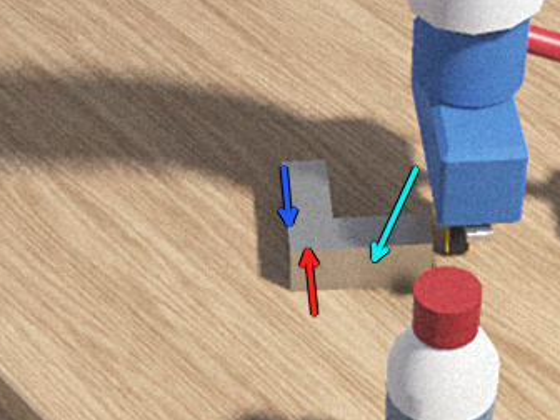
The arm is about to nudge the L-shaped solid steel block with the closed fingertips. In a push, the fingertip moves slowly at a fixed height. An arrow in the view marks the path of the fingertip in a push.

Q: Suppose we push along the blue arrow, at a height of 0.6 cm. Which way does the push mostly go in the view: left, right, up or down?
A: down

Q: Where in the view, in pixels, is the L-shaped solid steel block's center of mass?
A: (338, 235)

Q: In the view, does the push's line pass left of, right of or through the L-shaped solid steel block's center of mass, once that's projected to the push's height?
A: Left of it

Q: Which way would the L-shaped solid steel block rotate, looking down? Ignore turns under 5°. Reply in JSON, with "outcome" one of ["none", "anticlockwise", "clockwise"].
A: {"outcome": "anticlockwise"}
